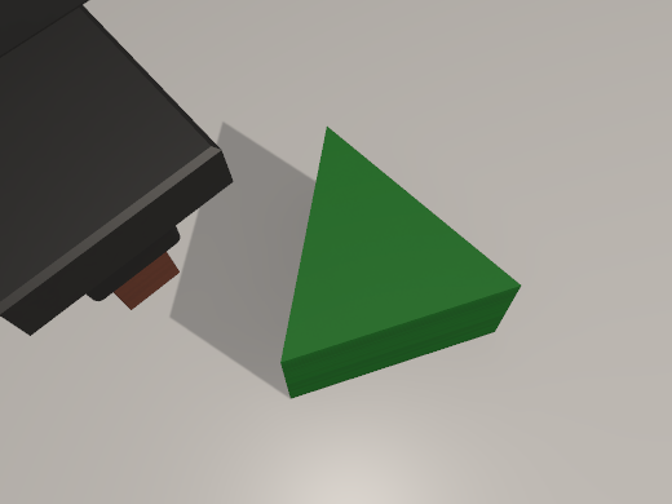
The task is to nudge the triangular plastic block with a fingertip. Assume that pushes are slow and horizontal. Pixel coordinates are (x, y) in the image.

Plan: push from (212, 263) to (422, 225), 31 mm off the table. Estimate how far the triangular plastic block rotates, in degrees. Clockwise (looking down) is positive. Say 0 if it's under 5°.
40
